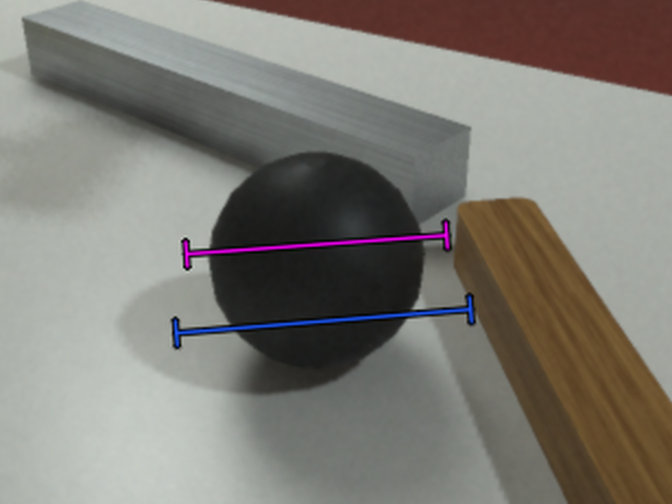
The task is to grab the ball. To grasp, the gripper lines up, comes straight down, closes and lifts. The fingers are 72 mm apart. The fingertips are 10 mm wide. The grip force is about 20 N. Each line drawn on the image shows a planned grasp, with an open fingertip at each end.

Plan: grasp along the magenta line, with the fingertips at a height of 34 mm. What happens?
It's held firmly, and lifts cleanly.
